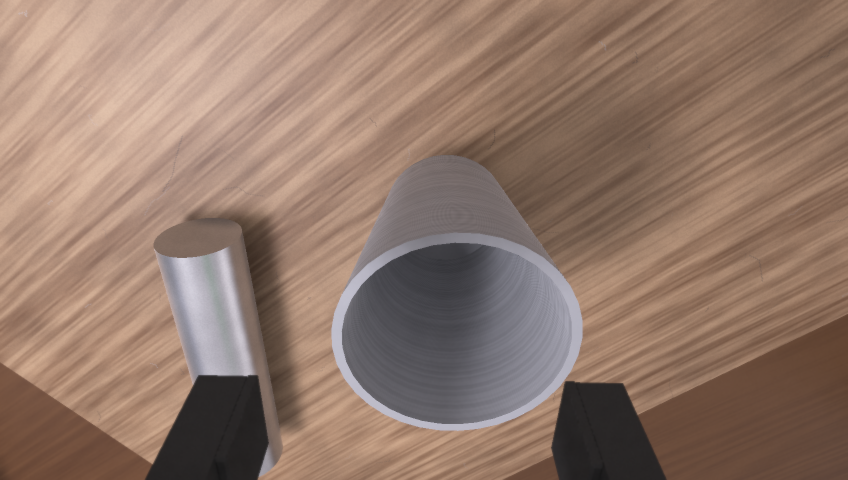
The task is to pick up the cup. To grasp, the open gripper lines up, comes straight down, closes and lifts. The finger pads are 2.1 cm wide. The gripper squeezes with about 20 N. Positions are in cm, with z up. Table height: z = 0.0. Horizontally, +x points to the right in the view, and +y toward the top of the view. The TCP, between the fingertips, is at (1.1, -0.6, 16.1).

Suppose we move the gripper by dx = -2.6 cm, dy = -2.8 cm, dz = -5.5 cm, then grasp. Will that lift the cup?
No.

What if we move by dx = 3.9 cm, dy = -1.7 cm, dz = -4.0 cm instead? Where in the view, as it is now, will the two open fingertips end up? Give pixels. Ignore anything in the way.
(434, 349) and (648, 353)

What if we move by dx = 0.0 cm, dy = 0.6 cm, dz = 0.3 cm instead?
(256, 401) and (563, 407)

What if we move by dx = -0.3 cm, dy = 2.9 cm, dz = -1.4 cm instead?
(249, 262) and (546, 268)

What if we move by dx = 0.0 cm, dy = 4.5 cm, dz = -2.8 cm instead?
(268, 171) and (553, 179)

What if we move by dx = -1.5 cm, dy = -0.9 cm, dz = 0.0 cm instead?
(203, 437) and (486, 442)
